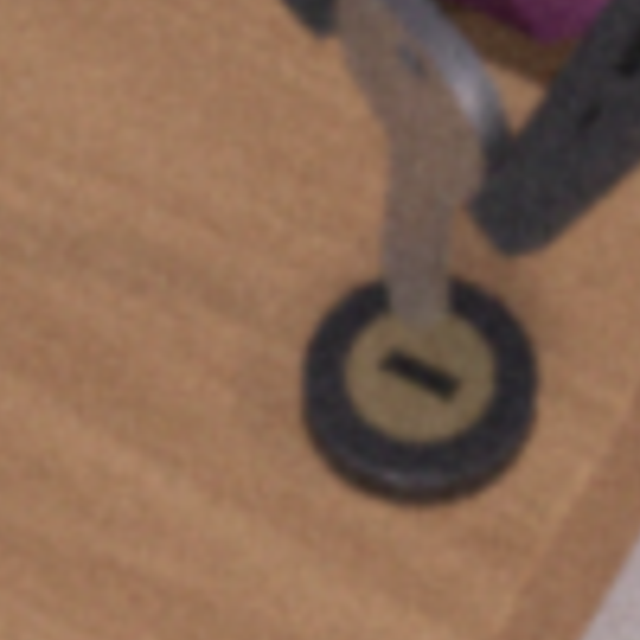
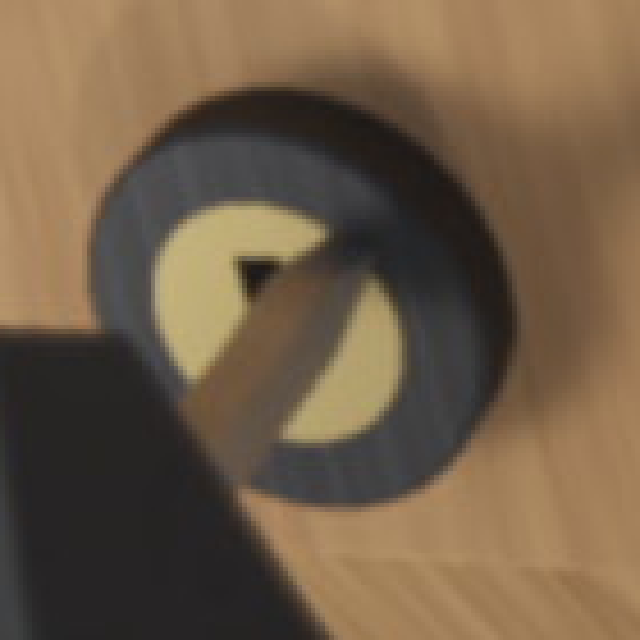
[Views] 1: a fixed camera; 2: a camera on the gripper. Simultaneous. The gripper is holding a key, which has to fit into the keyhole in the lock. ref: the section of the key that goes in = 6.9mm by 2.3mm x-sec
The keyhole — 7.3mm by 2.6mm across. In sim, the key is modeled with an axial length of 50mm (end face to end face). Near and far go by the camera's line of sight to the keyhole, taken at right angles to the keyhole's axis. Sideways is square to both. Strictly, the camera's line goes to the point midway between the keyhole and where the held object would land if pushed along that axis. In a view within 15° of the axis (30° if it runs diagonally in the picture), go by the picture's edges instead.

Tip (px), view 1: (410, 312)
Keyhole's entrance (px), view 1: (420, 374)
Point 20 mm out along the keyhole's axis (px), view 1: (427, 266)
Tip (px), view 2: (348, 258)
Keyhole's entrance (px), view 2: (274, 323)
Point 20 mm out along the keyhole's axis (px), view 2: (111, 538)
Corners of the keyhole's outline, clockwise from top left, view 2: (232, 256), (280, 256), (317, 390), (268, 388)
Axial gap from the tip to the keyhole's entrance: 0.2 mm
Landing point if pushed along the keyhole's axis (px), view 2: (349, 257)
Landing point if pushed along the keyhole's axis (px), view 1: (410, 313)
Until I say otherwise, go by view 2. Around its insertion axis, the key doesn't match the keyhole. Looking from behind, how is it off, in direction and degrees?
Clockwise by 25°
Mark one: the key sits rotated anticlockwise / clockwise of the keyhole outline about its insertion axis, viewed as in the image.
clockwise
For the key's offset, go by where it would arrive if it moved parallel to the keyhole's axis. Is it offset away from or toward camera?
Toward
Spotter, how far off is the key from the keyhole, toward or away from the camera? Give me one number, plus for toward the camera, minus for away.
+6.0 mm
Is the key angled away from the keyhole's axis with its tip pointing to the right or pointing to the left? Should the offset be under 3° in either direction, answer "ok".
ok
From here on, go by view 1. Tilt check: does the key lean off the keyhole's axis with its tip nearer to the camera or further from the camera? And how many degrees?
0°
